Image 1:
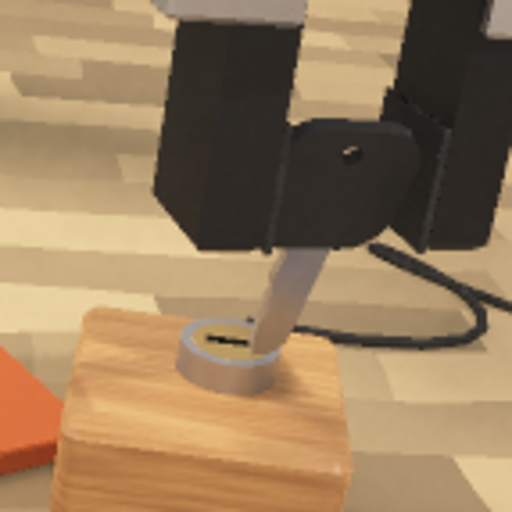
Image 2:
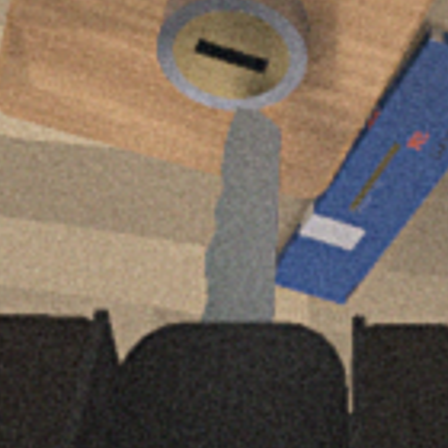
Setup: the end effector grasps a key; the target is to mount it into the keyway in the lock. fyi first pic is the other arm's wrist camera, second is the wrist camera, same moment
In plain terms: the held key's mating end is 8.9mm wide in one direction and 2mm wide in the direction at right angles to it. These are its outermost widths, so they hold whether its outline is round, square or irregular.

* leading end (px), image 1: (257, 351)
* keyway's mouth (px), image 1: (231, 341)
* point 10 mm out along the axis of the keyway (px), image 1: (239, 293)
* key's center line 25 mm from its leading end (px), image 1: (301, 255)
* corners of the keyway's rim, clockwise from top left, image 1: (206, 334), (255, 341), (256, 348), (206, 341)
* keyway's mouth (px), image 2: (231, 56)
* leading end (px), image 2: (247, 111)
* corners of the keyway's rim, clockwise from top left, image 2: (198, 37), (270, 60), (263, 74), (193, 52)
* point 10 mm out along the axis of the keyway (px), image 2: (221, 109)
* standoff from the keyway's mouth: 2.1 mm
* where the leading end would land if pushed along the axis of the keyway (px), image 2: (249, 100)
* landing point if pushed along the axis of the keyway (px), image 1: (255, 360)
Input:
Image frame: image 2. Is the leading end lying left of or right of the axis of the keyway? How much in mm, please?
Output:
3.2 mm right
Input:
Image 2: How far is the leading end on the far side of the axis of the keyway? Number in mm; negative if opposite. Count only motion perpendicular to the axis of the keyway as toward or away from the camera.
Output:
+7.3
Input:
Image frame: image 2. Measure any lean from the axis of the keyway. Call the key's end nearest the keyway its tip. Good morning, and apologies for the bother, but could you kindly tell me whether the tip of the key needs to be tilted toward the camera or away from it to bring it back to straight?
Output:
Away
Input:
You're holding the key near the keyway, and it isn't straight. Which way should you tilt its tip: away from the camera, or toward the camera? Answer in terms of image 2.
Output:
away
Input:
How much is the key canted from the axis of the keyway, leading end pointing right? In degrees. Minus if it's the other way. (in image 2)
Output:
-5
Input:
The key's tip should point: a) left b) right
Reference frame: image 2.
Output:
b
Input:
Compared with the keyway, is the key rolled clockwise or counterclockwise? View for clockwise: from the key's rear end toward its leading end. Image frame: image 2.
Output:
counterclockwise
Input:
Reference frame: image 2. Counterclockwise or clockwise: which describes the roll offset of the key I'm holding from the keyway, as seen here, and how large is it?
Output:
Counterclockwise, 21°.
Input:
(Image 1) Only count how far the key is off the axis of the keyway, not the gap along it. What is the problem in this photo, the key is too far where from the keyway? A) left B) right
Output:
B
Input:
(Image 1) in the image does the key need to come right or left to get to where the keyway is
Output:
left
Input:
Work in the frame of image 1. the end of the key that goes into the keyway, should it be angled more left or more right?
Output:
right
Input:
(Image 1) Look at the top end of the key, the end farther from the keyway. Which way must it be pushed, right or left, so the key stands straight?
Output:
Left
